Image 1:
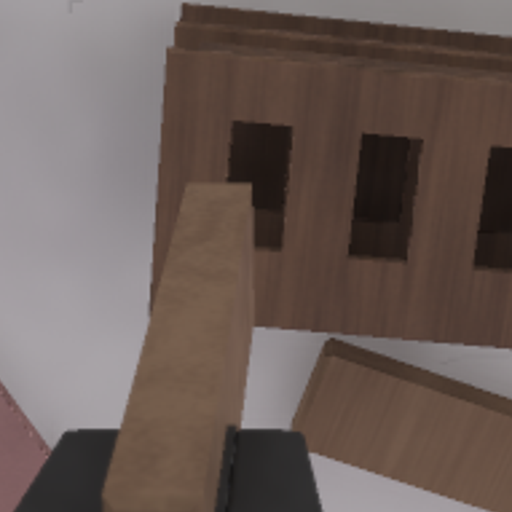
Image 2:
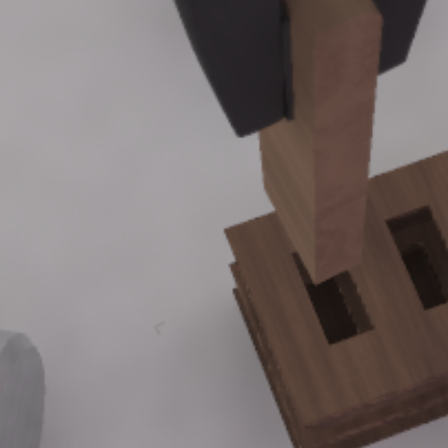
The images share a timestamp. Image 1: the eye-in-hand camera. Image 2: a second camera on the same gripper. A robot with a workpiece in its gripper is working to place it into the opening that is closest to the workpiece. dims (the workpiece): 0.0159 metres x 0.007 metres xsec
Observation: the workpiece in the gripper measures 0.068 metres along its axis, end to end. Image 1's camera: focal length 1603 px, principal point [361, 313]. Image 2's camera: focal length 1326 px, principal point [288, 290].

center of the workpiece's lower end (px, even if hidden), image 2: [311, 228]
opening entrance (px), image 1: [257, 187]
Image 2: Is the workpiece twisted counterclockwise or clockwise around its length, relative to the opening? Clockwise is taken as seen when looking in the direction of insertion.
counterclockwise
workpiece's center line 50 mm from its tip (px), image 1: [179, 472]
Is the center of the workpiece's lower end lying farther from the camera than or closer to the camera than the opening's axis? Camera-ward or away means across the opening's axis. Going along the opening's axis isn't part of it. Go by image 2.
closer
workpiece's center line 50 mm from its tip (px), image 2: [309, 55]
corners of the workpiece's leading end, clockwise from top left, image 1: [195, 188], [244, 188], [247, 309], [199, 308]
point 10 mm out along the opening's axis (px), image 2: [334, 267]
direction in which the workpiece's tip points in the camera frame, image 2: [0.02, 0.31, 0.95]
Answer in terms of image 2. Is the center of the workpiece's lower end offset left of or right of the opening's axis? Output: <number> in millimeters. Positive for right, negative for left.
-3.4
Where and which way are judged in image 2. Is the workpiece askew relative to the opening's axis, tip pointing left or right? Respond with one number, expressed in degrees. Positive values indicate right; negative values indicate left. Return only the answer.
0.6
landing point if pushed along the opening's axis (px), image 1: [230, 179]
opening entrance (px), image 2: [332, 290]
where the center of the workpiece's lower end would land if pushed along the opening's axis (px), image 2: [310, 293]
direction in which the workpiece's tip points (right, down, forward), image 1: [-0.01, -0.40, 0.92]
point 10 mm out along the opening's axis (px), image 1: [255, 212]
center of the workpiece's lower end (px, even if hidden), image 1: [221, 249]
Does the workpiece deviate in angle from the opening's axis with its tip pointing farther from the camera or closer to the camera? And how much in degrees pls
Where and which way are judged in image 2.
farther, 2.3°
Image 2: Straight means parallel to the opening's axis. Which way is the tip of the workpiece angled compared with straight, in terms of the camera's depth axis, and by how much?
Away from the camera, 2.3°
